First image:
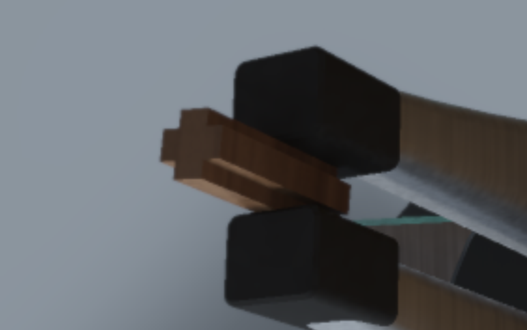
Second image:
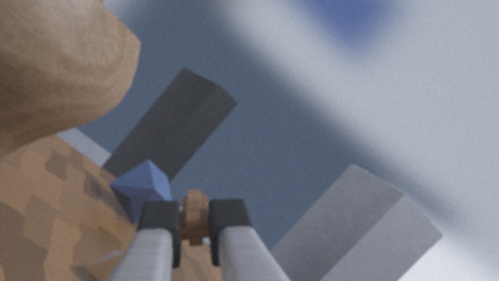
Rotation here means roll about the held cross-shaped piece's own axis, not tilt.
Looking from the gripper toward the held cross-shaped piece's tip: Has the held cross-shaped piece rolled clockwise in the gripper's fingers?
no
